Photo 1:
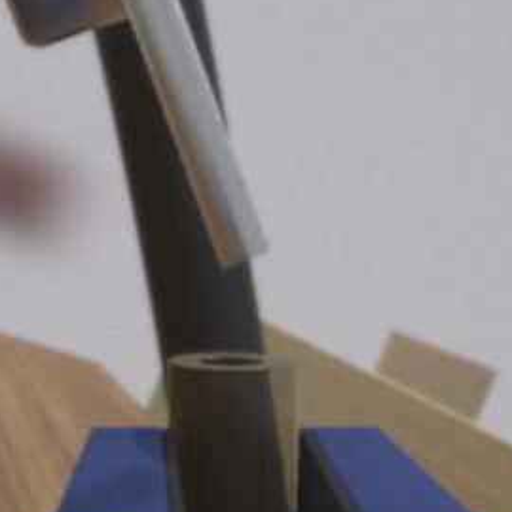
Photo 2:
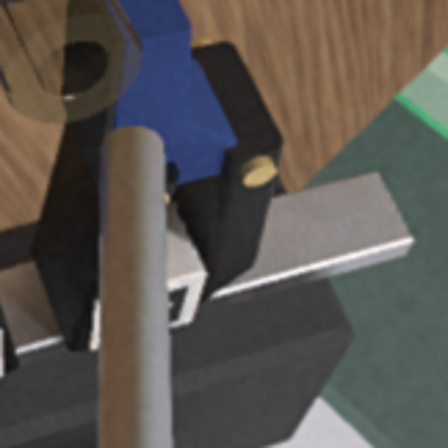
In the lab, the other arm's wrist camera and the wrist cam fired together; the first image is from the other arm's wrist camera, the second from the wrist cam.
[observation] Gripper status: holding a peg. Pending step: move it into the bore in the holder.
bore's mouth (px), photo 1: [230, 360]
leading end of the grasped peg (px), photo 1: [246, 259]
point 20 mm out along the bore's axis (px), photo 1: [230, 182]
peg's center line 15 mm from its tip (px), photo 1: [200, 133]
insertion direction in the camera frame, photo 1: [0.00, 1.00, 0.00]
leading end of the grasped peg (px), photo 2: [132, 147]
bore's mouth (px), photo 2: [74, 70]
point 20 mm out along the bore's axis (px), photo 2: [149, 217]
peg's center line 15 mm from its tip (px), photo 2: [133, 276]
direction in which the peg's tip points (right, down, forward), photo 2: [0.00, -0.86, 0.51]
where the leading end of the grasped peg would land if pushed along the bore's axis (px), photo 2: [91, 68]
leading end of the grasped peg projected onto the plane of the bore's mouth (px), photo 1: [246, 361]
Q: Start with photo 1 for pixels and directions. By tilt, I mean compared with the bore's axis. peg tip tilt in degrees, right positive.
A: 20
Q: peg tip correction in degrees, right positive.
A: -20
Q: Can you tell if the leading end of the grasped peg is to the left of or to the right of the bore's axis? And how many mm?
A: right, 1.7 mm
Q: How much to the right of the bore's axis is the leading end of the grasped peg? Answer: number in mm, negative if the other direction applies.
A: 1.7
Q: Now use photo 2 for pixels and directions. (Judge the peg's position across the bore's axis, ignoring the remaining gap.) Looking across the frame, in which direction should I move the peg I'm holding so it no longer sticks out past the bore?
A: To the left.
